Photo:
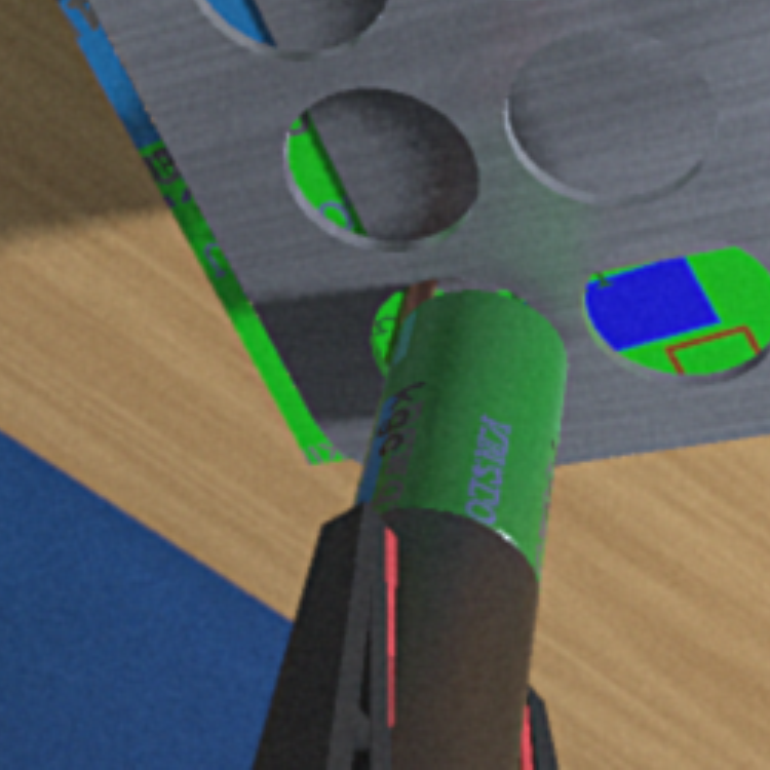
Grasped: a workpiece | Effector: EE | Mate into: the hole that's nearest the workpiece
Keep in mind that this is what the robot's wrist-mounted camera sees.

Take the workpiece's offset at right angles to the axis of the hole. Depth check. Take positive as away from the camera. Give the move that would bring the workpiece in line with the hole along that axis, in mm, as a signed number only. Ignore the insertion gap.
+1.9
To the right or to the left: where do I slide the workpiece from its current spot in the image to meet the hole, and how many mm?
To the left, 2.2 mm
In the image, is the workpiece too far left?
No
